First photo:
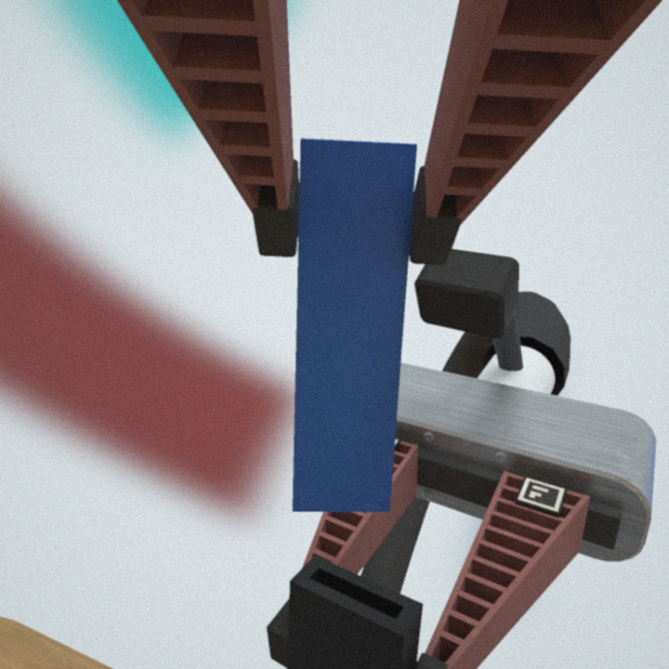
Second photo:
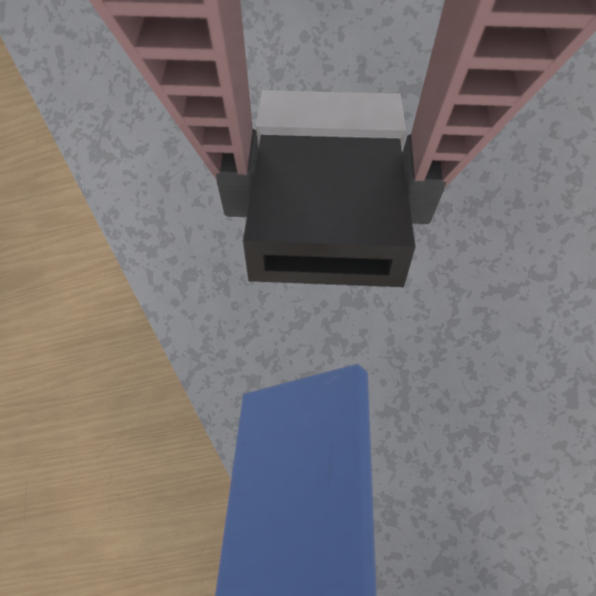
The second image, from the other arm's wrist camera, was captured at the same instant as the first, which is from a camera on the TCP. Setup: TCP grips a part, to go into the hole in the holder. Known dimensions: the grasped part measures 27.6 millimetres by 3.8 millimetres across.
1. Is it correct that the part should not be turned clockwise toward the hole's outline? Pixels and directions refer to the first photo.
No

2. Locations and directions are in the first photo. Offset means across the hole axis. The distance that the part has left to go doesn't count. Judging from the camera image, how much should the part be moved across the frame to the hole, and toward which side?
6 mm toward the right

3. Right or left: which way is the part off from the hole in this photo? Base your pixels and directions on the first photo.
It's off to the left.

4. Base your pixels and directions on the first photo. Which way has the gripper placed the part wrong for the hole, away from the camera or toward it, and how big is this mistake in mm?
Toward the camera, 1 mm.

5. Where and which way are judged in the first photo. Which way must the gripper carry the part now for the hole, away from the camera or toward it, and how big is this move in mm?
Away from the camera, 1 mm.

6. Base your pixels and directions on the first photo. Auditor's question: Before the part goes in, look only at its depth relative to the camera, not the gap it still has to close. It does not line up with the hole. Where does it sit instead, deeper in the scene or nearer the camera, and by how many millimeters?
Nearer the camera, 1 mm

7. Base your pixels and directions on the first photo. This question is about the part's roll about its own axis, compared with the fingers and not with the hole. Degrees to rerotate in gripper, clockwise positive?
+4°

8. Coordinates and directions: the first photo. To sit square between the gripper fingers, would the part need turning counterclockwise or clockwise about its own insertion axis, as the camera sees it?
Clockwise
